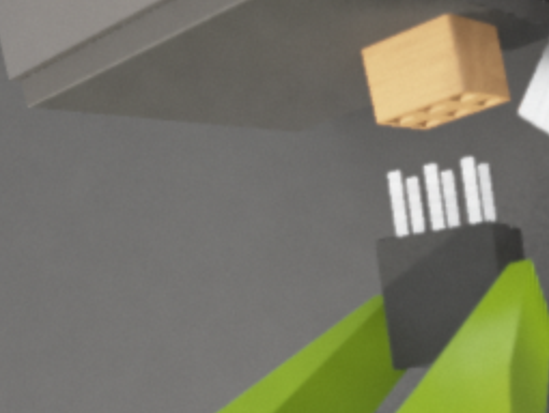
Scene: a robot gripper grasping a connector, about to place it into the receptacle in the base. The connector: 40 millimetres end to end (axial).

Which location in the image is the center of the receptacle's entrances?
[444, 111]

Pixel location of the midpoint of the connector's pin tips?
[440, 169]

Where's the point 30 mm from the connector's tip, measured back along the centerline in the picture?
[460, 313]

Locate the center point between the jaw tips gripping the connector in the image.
[465, 307]

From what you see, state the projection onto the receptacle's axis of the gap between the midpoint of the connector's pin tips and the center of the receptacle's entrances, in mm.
10 mm

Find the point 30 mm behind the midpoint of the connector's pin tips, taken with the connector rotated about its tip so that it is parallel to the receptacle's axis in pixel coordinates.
[470, 312]

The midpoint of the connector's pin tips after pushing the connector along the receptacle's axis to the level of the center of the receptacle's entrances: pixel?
[430, 119]

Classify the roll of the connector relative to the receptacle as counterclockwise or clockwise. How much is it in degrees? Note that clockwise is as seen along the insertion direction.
Clockwise, 16°

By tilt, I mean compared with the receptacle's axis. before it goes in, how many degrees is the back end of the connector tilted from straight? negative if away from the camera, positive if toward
+2°

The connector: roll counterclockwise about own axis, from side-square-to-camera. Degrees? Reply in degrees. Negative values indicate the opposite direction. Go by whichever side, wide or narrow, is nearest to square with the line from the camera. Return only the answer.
+23

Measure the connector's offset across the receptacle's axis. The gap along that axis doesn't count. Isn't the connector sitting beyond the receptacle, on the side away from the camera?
Yes

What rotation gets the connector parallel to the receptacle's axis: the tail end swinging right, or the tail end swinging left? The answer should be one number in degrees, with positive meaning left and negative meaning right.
-4

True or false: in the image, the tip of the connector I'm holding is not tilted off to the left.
True

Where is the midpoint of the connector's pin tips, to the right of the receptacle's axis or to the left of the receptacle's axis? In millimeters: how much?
Left, 3 mm
